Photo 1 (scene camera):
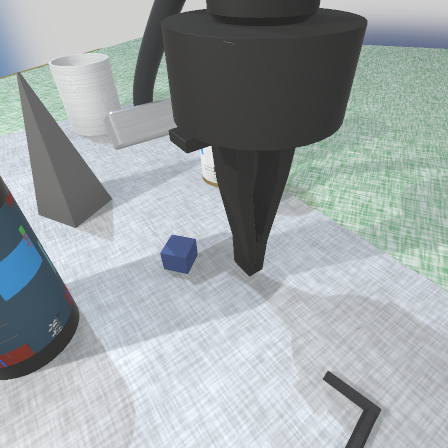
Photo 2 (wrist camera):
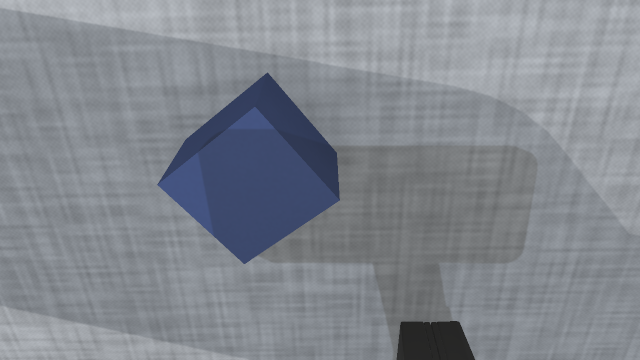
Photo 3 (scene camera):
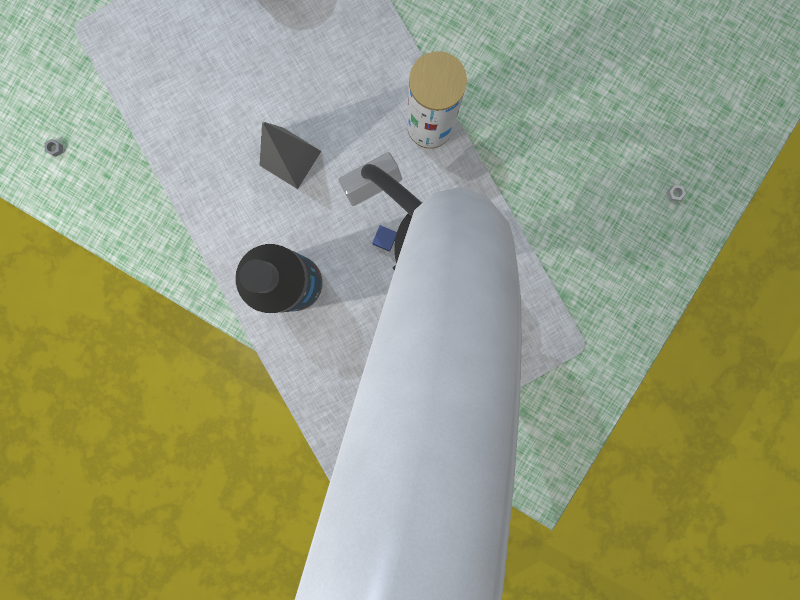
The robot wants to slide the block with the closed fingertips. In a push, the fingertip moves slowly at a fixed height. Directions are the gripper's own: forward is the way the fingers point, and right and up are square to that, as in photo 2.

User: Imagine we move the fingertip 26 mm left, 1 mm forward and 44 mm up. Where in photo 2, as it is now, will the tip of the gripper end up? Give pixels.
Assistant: [308, 182]

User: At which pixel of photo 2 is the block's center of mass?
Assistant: [256, 167]

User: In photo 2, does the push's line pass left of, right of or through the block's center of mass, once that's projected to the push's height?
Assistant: Right of it

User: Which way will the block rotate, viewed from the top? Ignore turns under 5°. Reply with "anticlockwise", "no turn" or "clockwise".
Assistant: anticlockwise
